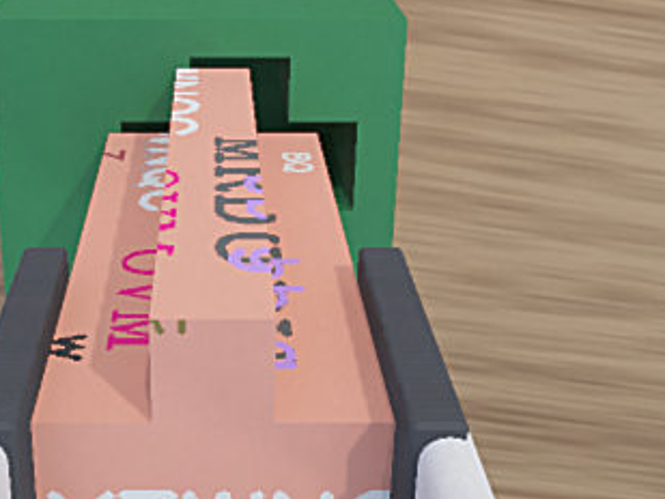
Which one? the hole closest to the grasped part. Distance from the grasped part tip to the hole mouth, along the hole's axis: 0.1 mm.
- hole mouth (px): (238, 167)
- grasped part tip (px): (213, 165)
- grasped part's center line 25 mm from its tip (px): (213, 231)
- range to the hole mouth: 17.5 cm
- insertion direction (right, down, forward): [0.00, -0.30, 0.95]
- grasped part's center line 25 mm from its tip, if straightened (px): (213, 231)
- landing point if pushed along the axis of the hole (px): (213, 165)
